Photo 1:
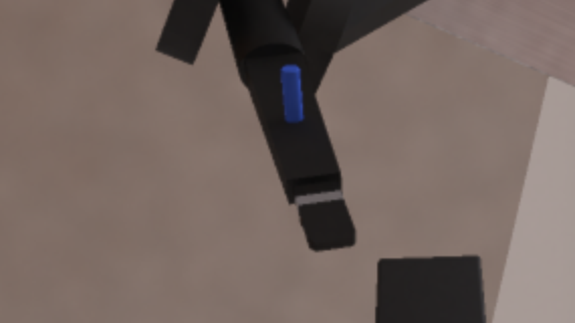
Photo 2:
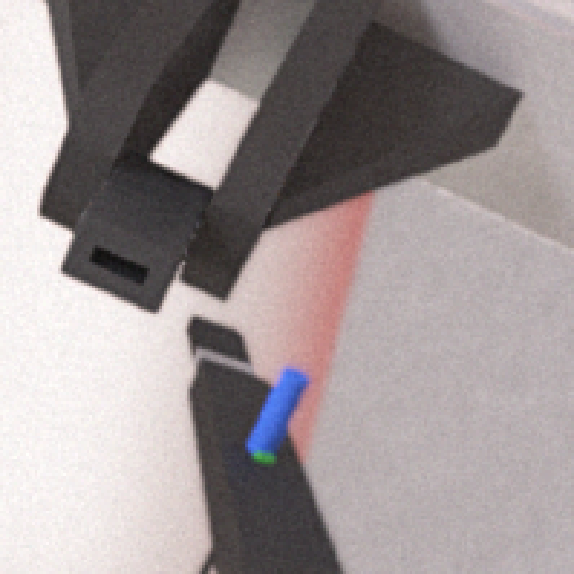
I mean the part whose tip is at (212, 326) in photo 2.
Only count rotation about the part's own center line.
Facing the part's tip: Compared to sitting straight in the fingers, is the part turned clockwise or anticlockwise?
anticlockwise

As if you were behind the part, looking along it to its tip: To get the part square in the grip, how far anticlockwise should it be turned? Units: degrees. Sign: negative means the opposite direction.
26.8

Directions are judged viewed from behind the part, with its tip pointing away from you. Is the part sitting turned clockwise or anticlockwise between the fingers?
clockwise
